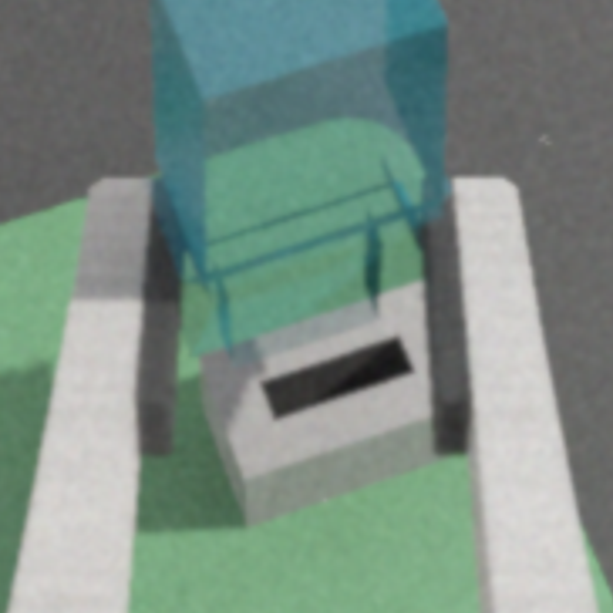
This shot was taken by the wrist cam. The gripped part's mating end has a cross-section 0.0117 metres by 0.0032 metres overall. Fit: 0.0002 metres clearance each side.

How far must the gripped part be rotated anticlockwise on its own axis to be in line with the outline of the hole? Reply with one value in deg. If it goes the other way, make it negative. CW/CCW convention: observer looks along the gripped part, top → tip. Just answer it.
0

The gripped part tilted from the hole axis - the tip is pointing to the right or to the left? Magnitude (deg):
0°

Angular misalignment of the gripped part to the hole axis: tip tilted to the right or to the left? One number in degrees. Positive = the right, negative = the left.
0

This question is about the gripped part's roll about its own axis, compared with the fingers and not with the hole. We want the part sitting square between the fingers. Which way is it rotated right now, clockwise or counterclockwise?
Right now it's rotated counterclockwise, by 20°.

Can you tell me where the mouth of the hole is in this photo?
[337, 377]

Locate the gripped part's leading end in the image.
[298, 328]

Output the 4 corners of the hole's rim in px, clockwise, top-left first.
[258, 381], [399, 334], [416, 373], [274, 421]

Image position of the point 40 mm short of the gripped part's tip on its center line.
[297, 51]

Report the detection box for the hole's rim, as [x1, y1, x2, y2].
[258, 334, 416, 421]

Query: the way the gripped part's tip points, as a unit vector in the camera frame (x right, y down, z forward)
[0.00, 0.44, 0.90]

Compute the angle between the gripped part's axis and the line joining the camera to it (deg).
25°

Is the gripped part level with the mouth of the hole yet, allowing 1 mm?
no

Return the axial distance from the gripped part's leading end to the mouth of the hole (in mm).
8.7 mm

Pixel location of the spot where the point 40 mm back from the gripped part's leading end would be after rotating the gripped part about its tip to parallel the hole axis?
[297, 52]

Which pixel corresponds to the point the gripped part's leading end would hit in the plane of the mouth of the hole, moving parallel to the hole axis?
[299, 373]

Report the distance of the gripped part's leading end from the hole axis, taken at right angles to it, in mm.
3.1 mm
